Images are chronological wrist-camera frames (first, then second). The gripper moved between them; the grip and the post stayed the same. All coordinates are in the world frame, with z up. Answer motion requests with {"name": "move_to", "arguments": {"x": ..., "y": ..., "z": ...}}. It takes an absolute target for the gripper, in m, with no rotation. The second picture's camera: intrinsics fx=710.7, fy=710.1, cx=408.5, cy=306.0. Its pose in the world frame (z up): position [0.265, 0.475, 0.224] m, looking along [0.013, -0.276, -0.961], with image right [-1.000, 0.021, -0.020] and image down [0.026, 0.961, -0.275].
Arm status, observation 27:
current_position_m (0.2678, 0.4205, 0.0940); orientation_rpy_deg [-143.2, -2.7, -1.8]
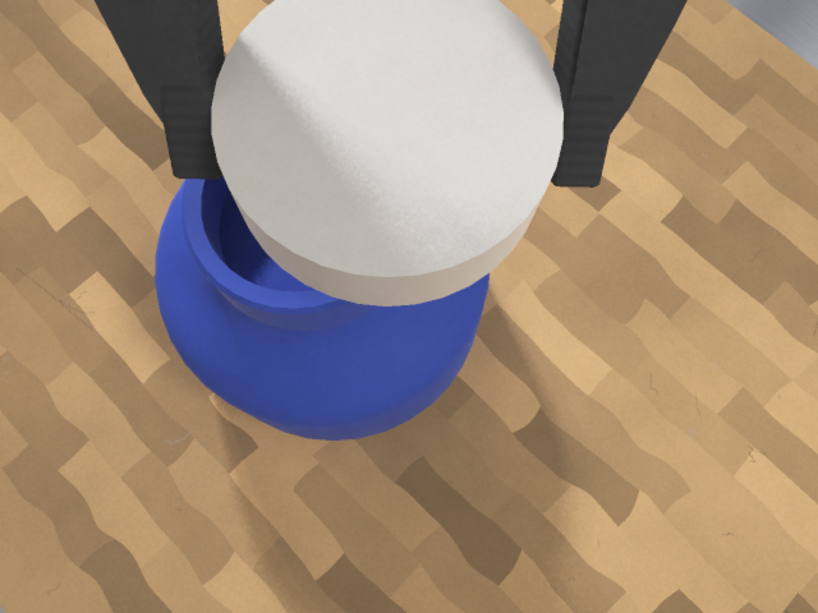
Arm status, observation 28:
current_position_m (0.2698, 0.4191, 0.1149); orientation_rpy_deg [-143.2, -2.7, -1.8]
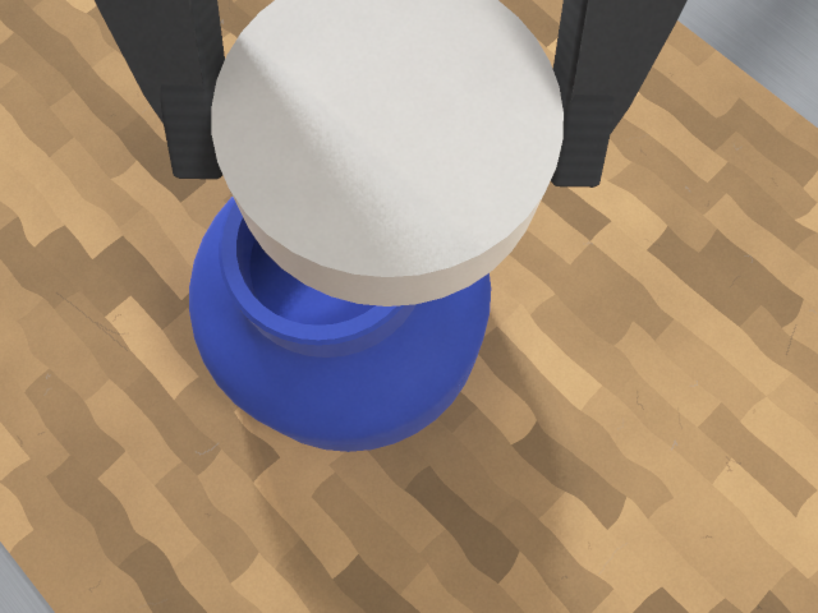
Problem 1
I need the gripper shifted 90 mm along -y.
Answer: {"name": "move_to", "arguments": {"x": 0.2698, "y": 0.3291, "z": 0.1149}}
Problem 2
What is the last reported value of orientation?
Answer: [-143.2, -2.7, -1.8]
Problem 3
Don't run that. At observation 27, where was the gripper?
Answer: (0.2678, 0.4205, 0.0940)
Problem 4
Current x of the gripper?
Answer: 0.2698 m
